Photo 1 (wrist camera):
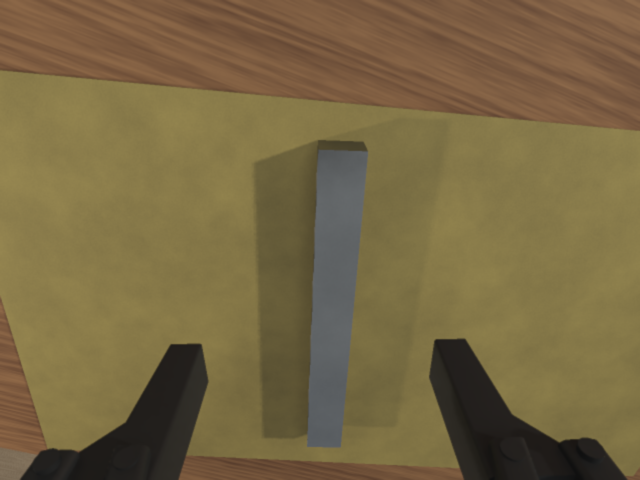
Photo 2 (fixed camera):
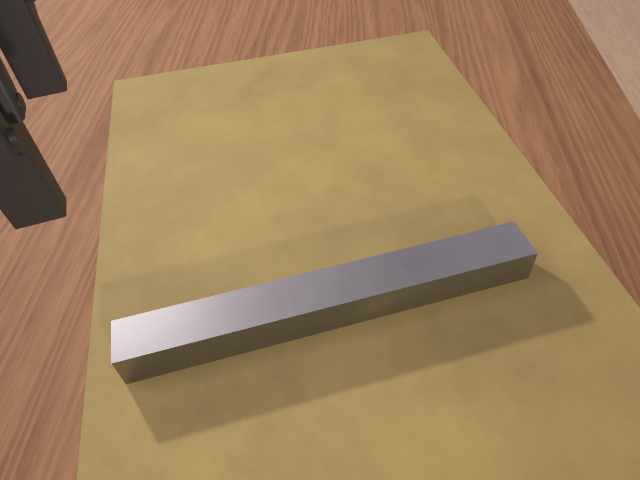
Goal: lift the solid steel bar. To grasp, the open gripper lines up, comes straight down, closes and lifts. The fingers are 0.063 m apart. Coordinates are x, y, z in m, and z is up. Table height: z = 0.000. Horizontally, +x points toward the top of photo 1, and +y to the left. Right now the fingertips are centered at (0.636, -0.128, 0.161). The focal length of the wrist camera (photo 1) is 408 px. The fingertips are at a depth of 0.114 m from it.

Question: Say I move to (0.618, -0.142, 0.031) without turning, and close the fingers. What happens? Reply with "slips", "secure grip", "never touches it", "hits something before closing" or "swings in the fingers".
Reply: never touches it
